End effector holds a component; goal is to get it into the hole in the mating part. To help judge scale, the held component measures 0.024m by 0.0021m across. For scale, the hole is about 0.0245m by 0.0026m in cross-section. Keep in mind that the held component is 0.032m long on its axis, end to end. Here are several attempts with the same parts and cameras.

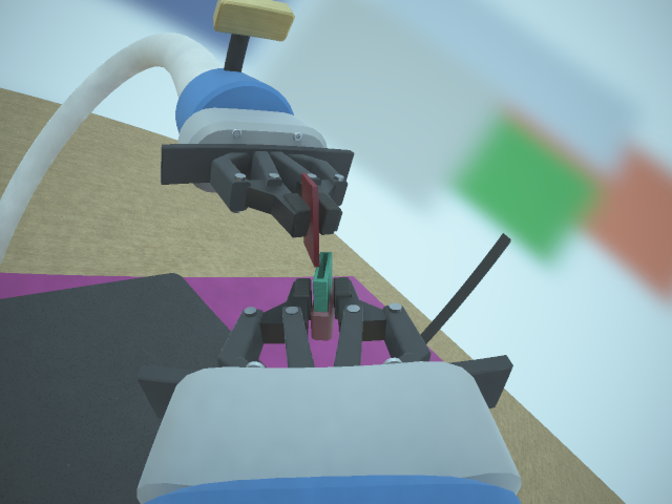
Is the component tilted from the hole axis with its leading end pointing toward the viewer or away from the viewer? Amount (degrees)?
Away, 3 degrees
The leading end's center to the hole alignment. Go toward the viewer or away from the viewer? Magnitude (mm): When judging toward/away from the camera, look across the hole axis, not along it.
Toward, 5 mm
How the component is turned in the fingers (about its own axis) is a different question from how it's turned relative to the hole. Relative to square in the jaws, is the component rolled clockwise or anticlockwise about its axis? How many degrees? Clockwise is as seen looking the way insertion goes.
Clockwise, 18 degrees
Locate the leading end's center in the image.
(310, 254)
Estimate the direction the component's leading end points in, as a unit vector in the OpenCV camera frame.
[-0.01, 0.90, 0.43]

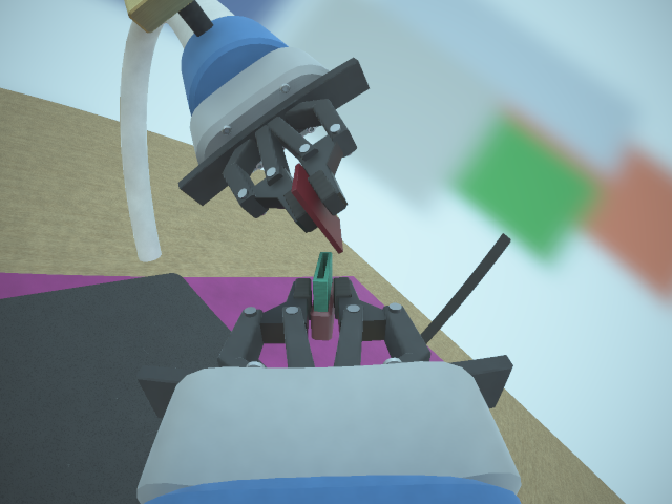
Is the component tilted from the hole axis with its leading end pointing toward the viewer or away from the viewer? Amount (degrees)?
Away, 15 degrees
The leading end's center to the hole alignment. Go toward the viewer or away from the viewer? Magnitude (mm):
Toward, 6 mm
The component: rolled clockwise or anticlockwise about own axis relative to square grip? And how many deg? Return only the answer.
Clockwise, 12 degrees
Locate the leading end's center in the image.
(339, 235)
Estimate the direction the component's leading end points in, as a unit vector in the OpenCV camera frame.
[0.51, 0.67, 0.54]

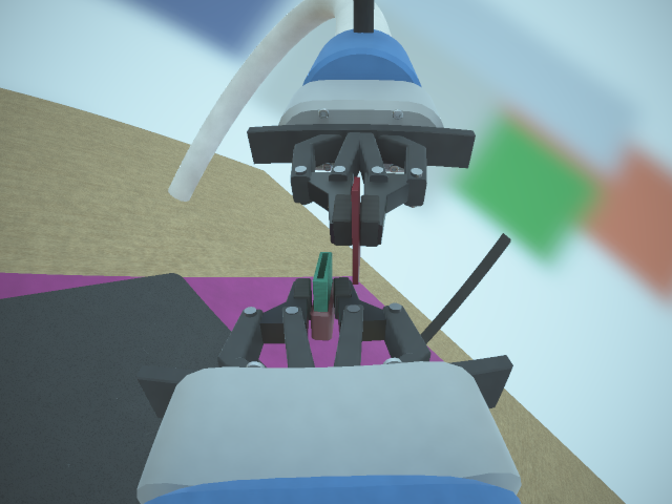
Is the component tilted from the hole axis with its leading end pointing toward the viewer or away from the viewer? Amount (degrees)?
0 degrees
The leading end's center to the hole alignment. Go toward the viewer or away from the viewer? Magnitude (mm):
Away, 13 mm
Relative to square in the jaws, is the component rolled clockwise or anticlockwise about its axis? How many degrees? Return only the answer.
0 degrees
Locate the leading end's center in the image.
(356, 269)
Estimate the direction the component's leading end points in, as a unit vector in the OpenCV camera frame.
[0.03, 0.92, 0.39]

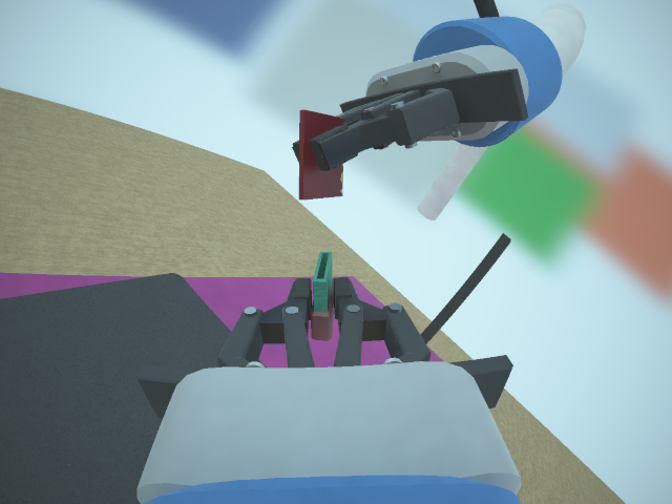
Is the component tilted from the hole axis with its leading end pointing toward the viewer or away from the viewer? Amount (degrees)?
Toward, 9 degrees
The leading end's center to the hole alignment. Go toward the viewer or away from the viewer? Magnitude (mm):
0 mm
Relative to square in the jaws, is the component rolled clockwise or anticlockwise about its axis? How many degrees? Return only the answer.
Anticlockwise, 21 degrees
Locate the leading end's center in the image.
(322, 198)
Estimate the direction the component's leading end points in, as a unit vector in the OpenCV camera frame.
[-0.01, 0.97, 0.24]

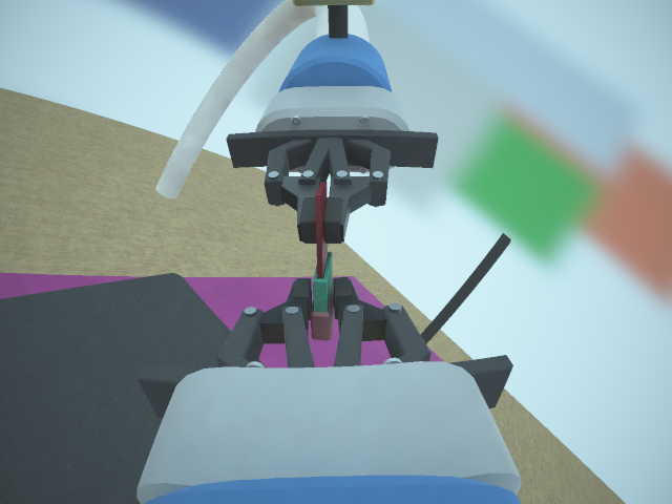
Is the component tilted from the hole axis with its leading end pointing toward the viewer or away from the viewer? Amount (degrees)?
0 degrees
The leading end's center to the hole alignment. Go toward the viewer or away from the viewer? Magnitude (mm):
0 mm
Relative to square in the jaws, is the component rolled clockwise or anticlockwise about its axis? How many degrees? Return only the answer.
0 degrees
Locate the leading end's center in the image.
(323, 264)
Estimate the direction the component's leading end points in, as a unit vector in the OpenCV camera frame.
[0.01, 0.92, 0.39]
